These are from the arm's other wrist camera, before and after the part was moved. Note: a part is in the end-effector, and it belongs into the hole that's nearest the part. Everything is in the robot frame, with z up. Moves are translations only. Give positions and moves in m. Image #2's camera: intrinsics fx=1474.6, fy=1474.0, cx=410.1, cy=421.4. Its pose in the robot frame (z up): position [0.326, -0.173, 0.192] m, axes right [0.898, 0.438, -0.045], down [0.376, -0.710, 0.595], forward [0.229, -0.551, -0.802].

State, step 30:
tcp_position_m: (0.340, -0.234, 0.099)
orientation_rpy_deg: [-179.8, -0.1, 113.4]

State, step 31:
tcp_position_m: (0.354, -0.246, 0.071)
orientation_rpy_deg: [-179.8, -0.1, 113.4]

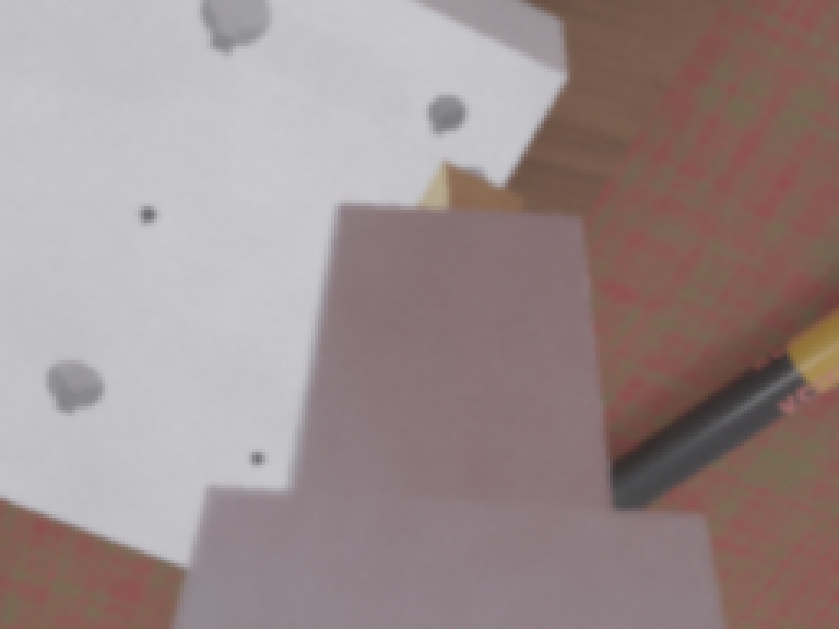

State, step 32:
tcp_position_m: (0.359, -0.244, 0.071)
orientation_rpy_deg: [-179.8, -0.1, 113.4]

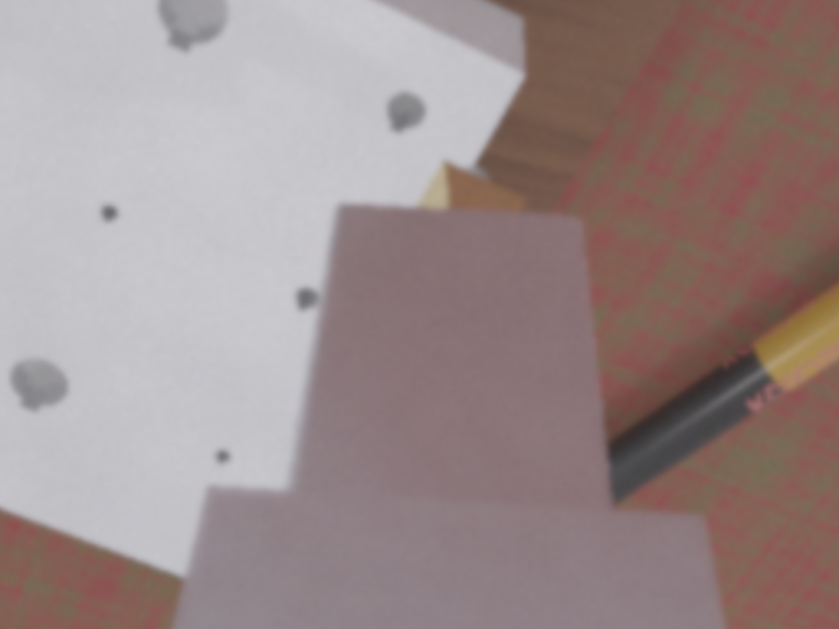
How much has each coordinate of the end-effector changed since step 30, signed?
(0.019, -0.010, -0.028)
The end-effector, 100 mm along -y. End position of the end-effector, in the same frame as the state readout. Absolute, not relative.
(0.359, -0.344, 0.071)
